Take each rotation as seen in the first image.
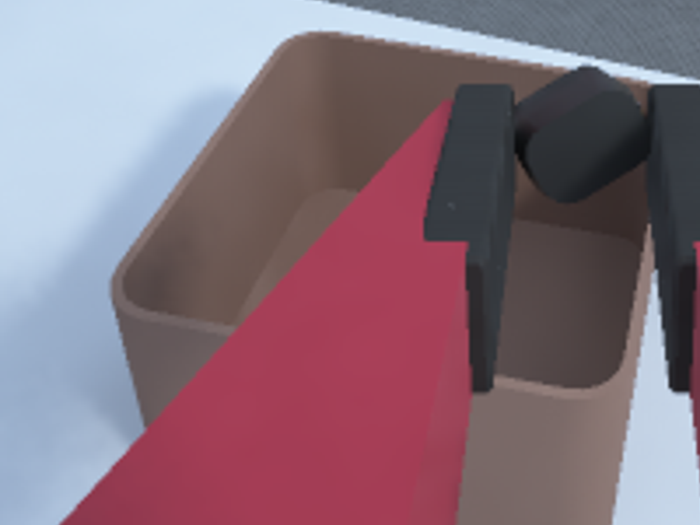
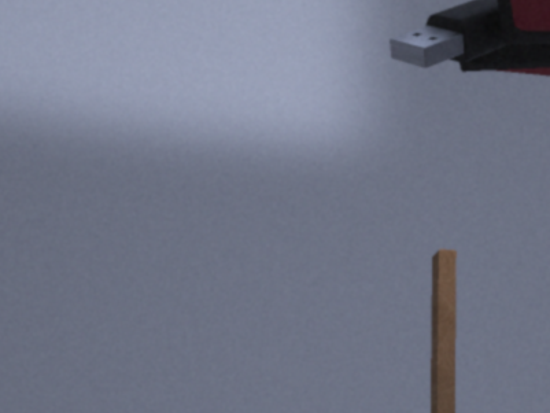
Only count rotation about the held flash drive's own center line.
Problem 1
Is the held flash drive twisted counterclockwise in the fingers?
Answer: Yes

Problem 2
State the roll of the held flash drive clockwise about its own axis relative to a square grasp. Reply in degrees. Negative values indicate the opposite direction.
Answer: -31
